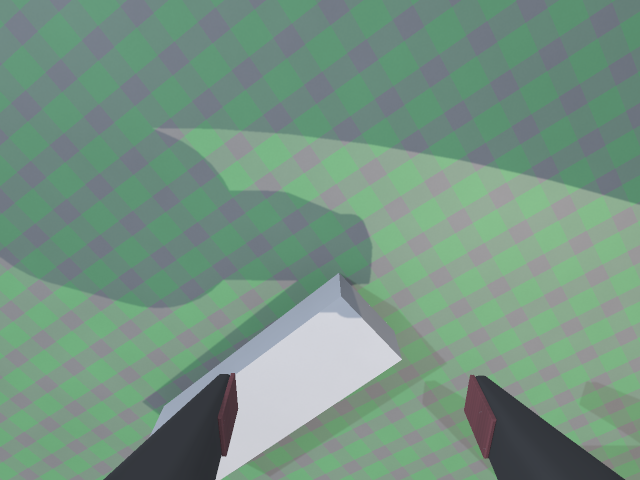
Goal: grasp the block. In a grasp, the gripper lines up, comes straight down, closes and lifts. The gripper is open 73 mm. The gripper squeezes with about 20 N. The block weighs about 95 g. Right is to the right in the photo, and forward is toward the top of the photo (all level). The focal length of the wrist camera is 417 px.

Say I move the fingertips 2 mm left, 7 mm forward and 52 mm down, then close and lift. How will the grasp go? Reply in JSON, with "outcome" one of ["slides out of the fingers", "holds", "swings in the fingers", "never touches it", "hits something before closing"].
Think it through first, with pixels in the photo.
Open fingertips: (253, 291) and (425, 292)
Their height above the table: 13 mm
Way in: clear.
The fingers overlap it by 8 mm from their tips.
They meet a corner or a slope.
That's too steep for friction to hold.
Answer: {"outcome": "slides out of the fingers"}

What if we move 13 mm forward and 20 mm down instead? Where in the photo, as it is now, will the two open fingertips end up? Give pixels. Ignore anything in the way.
(244, 321) and (453, 322)

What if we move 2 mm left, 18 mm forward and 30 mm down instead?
(243, 294) and (441, 295)
